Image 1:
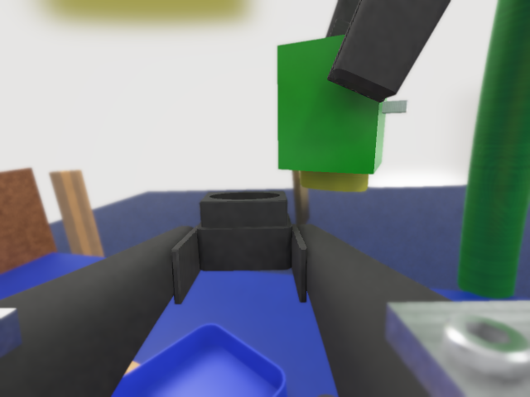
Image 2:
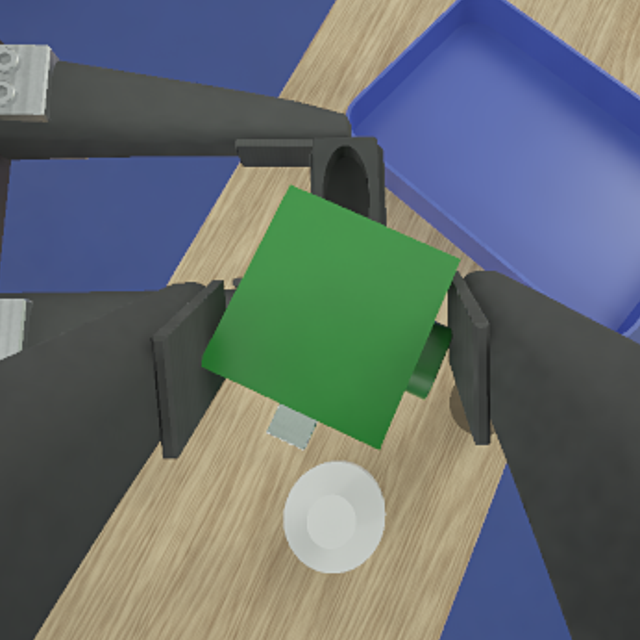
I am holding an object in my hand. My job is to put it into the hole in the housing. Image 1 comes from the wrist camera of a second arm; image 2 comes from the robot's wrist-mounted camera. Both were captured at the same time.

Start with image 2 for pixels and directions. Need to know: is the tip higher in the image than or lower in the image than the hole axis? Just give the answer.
lower

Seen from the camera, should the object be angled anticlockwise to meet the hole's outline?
Yes

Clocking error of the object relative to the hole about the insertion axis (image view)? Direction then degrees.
CW 26 deg

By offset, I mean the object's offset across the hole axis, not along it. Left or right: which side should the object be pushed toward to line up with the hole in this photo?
left

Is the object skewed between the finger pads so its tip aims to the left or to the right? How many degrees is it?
0°

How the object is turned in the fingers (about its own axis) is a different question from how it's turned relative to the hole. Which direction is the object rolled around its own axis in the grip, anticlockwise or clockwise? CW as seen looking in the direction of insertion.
clockwise
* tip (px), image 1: [332, 188]
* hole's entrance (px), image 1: [244, 195]
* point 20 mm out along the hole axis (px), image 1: [242, 136]
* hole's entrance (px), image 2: [346, 196]
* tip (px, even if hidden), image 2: [348, 333]
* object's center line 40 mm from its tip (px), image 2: [334, 313]
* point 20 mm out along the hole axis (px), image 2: [339, 167]
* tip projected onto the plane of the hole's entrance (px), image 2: [349, 333]
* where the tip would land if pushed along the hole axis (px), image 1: [331, 194]

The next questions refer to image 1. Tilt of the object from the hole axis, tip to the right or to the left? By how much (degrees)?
0°

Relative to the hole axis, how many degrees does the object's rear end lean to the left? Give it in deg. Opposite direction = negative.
0
